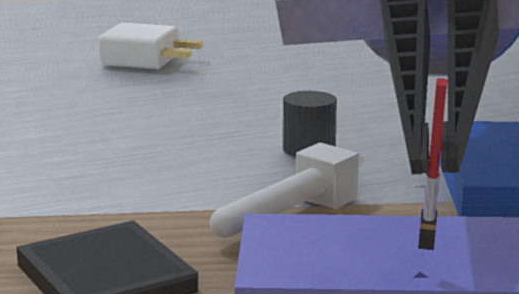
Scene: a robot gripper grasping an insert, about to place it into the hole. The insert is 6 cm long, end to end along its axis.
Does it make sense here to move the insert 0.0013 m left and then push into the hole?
Not yet. Tilt the insert's top 2° left, pivoting on its leading end. Turn it 8° counterclockwise, as seen from its top. Then make that move, and guide it straight in.

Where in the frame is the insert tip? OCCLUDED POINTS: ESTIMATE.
(426, 247)

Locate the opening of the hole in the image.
(420, 275)

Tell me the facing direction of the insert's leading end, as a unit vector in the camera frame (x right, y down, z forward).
[-0.04, 0.94, 0.35]

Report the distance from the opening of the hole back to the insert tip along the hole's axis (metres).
0.0106

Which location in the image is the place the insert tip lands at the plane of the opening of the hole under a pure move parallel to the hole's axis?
(424, 275)

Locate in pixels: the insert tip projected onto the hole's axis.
(422, 247)
